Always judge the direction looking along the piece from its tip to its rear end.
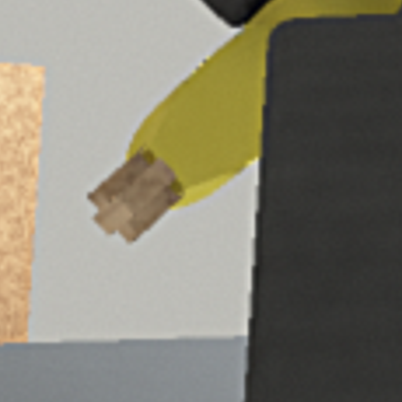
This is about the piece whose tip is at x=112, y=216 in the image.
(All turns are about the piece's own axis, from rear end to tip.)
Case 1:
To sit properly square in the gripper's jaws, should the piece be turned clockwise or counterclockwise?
Counterclockwise
